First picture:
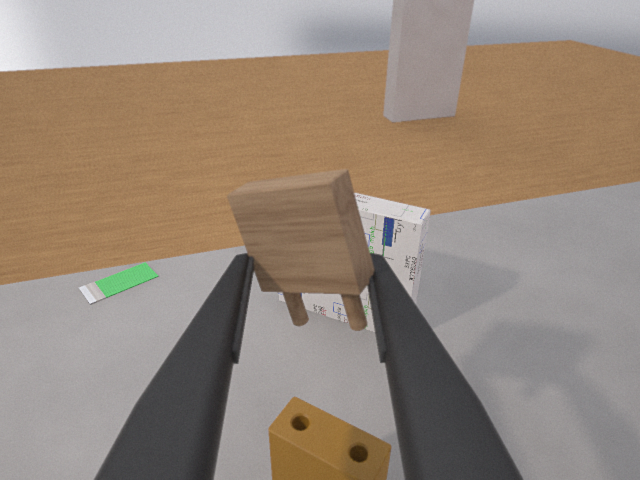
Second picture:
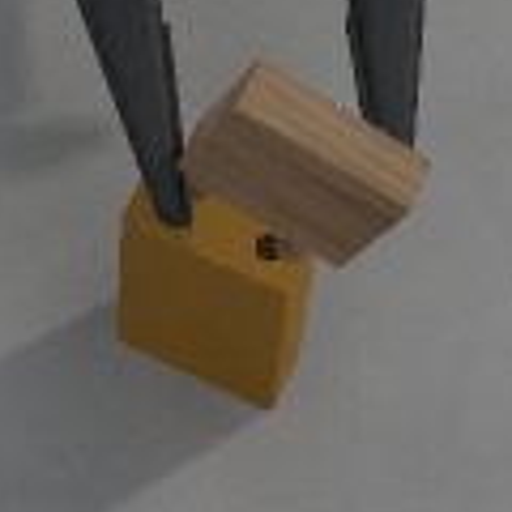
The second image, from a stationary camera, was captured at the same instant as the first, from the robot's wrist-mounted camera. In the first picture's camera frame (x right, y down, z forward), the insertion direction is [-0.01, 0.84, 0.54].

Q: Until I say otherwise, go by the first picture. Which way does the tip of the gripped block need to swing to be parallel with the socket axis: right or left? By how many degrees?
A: 17° left

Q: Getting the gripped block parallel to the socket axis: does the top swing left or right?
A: Right

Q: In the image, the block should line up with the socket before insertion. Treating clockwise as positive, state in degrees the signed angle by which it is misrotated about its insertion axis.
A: -3°

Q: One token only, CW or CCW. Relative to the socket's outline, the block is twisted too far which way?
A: CCW

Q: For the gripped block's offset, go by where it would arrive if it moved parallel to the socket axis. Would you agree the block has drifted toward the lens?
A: No

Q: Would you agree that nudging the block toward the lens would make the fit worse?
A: No

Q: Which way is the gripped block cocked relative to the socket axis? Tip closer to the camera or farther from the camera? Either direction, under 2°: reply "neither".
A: Closer

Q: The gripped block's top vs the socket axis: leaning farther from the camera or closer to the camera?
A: Farther

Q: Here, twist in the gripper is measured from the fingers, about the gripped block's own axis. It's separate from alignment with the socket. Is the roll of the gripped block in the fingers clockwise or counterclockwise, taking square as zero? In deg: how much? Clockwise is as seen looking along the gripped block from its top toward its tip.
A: 31° clockwise
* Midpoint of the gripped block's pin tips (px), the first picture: [329, 324]
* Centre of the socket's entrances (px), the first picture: [328, 436]
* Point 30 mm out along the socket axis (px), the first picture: [331, 374]
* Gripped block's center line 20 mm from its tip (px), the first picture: [312, 271]
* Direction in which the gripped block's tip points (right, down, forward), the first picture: [0.27, 0.89, 0.36]
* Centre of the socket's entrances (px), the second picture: [220, 224]
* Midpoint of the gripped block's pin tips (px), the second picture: [239, 222]
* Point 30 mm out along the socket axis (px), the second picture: [227, 151]
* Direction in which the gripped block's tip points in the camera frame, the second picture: [-0.30, 0.48, 0.83]
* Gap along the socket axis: 33.5 mm
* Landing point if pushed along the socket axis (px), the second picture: [229, 302]
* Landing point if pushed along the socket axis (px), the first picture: [327, 393]

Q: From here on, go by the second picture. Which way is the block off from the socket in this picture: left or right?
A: right

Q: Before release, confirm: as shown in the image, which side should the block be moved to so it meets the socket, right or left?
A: Left
